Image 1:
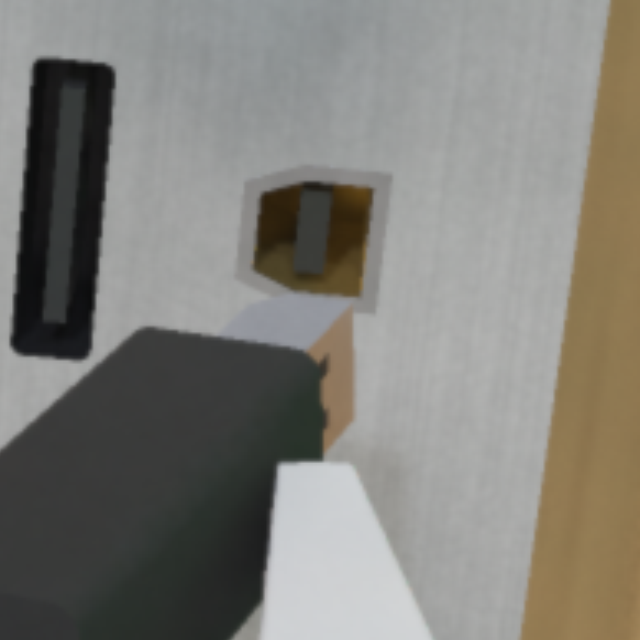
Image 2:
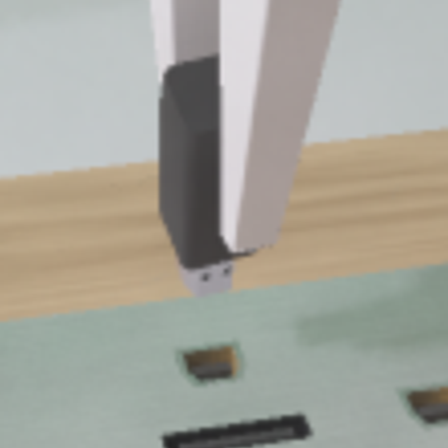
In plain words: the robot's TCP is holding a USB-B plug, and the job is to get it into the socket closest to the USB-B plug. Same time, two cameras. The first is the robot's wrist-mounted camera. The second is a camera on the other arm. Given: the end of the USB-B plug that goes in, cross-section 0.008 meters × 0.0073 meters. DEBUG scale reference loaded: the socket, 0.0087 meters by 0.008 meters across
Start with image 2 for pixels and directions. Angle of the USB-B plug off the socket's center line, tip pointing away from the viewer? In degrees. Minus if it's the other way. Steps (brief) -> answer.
If it were straight, the USB-B plug would be seen about 54° from end-on
It's seen about 34° from end-on
Its rear end leans 54 - 34 = 20° toward the viewer, so its tip points away from the viewer
So: 20
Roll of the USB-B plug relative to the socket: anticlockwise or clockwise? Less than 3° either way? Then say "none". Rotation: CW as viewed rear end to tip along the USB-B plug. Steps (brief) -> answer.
Across its tip, its midline runs from [182, 282] to [231, 269]
Matched to the socket, that would run from [181, 280] to [231, 272]
So it's rolled about 7° anticlockwise
So: Anticlockwise
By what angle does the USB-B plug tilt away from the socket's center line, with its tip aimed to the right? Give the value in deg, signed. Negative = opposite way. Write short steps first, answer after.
Tip at [206, 276]
30 mm back along its center line: [212, 154]
If it were straight, that would be at [205, 104]
The difference has a component of 6.6 px to the right
At about 7.16 px/mm, that's 6.6 / 7.16 = 0.9 mm
Its rear end leans asin(0.9 / 30) = 2° that way, so its tip points to the left
So: -2
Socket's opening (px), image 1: [312, 237]
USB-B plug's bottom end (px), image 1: [302, 351]
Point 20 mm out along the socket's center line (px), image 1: [299, 377]
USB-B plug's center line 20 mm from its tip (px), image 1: [171, 487]
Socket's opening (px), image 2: [212, 364]
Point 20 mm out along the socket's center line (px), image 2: [211, 265]
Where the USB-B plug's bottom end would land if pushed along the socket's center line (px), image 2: [207, 365]
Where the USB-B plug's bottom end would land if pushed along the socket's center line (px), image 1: [313, 227]
